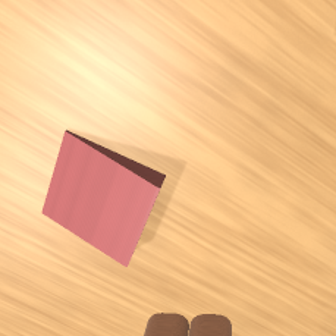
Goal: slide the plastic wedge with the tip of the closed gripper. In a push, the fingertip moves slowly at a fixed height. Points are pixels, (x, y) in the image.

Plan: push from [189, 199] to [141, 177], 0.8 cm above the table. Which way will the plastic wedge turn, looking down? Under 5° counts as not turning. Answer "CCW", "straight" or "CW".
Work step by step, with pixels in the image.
In the image, it goes mostly left.
The center of mass is at [112, 204].
The push's line passes above the center of mass.
Pushing left, above the center of mass, turns it counterclockwise.
Answer: CCW
